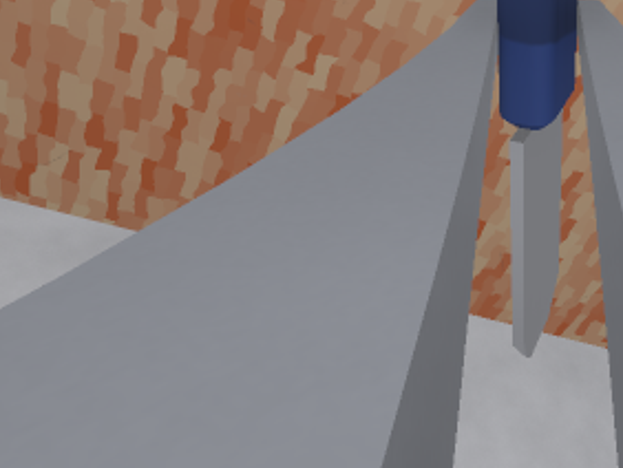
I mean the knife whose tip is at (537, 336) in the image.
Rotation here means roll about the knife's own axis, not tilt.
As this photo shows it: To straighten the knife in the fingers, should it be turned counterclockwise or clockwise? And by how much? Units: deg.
Counterclockwise, 19 degrees
